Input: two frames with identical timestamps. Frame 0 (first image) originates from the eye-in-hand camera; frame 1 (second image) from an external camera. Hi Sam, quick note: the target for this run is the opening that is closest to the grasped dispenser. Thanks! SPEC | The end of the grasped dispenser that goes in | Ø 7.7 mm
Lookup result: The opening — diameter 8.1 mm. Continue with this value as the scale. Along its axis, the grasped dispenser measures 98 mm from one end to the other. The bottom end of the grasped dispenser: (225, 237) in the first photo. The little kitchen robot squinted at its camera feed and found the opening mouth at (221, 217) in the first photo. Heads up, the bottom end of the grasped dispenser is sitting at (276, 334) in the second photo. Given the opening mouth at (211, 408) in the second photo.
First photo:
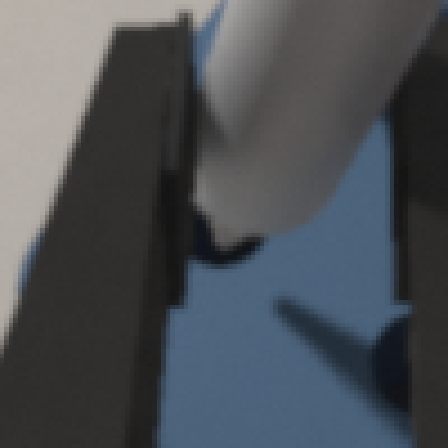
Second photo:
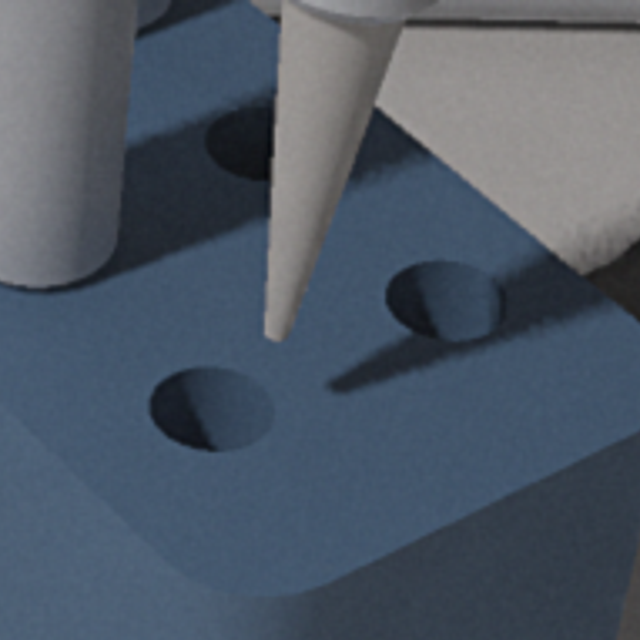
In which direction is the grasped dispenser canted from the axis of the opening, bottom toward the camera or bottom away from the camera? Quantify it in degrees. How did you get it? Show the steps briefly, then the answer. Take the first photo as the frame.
Bottom at (225, 237)
50 mm back along its center line: (310, 48)
If it were straight, that would be at (176, 16)
The difference has a component of 58.6 px toward the camera
At about 16.01 px/mm, that's 58.6 / 16.01 = 3.7 mm
Its top leans asin(3.7 / 50) = 4° that way, so its bottom points away from the camera
Answer: away, 4°

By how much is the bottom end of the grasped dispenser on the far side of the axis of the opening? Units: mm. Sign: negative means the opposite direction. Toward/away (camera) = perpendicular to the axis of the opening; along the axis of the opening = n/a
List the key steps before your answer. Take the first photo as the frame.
The first photo: bottom at (225, 237), opening at (221, 217)
The second photo: bottom at (276, 334), opening at (211, 408)
Let g be the gap along the axis, d the offset away from the first photo's camera, and s the offset to the right in the first photo
s ≈ 0.0 mm
In the first photo it looks -1.6 mm out along the axis: 0.27 g + 0.96 d = -1.6
In the second photo it looks 5.0 mm out along the axis: 0.75 g - 0.02 d + 0.66 s = 5.0
Solving: g = 6.6 mm, d = -3.5 mm
Answer: -3.5

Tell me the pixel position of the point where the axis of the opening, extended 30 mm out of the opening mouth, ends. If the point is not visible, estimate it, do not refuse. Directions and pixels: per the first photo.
(195, 99)

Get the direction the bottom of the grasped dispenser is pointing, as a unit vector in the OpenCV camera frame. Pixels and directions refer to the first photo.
[-0.16, 0.43, 0.89]

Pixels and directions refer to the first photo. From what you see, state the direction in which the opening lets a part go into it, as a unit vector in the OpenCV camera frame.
[-0.01, 0.46, 0.89]

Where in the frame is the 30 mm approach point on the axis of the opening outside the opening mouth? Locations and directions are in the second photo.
(256, 18)

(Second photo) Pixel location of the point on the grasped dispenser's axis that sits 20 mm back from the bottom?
(336, 46)

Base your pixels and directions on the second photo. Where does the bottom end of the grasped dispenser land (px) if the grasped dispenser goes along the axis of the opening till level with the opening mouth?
(266, 413)

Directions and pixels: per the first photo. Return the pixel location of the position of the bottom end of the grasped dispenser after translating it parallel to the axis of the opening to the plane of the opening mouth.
(230, 260)
